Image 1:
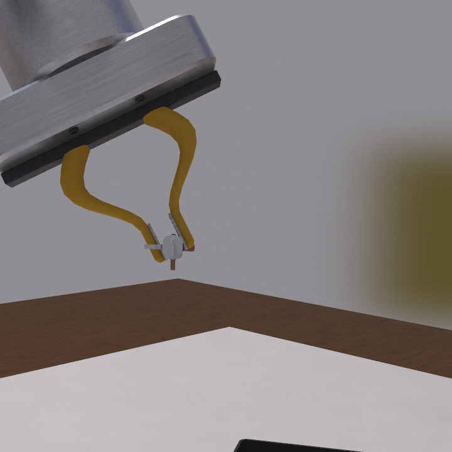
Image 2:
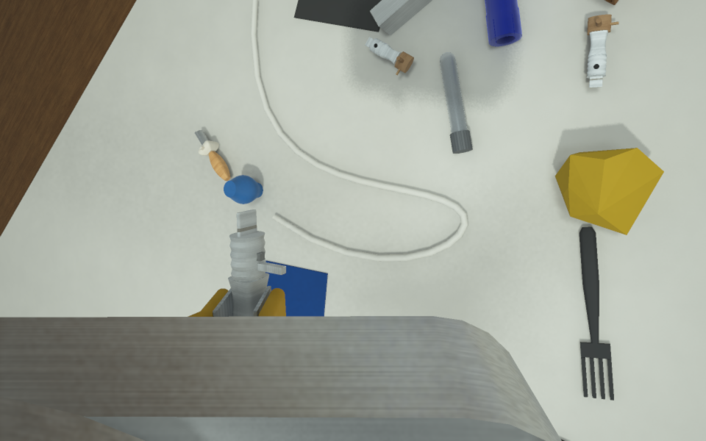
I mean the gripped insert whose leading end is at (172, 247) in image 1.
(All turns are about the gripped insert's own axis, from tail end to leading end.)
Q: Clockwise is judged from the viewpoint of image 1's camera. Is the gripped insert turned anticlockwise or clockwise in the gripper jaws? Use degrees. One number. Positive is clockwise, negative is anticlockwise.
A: 28
